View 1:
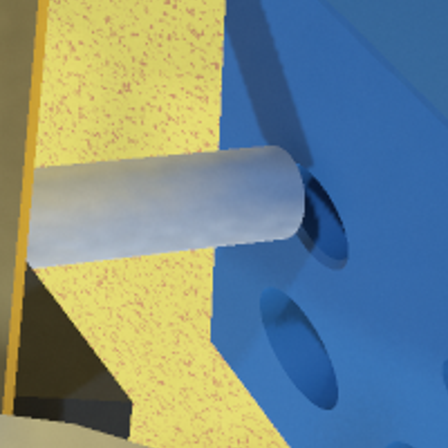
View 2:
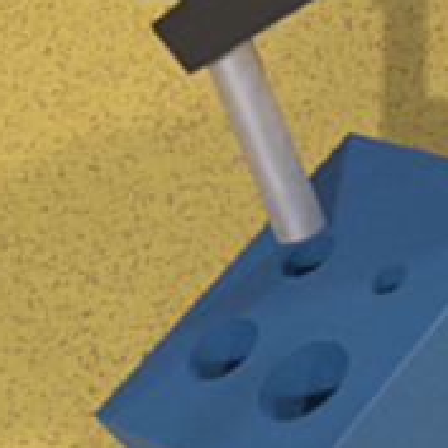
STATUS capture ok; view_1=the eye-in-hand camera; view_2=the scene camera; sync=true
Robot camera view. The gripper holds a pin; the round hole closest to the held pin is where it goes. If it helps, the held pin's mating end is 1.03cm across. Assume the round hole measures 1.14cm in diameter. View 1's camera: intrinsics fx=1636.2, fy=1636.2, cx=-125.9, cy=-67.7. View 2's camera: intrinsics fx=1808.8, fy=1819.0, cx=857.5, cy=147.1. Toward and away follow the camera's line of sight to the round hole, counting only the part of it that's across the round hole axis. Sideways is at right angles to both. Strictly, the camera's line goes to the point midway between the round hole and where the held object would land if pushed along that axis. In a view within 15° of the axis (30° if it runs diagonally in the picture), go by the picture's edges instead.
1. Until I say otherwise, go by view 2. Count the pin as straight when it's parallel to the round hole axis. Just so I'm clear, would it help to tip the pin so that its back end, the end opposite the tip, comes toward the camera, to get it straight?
Yes
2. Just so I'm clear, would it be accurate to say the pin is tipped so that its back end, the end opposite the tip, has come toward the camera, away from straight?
No
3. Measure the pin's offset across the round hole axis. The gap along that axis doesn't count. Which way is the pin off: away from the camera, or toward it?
away
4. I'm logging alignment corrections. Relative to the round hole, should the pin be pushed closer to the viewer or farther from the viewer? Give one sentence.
It should be pushed closer to the viewer.
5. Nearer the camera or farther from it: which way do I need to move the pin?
Nearer the camera.
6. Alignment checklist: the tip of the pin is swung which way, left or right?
left
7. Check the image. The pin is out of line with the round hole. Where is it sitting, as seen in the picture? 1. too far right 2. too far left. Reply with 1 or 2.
1
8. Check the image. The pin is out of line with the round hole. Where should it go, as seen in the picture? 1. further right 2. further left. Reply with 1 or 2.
2
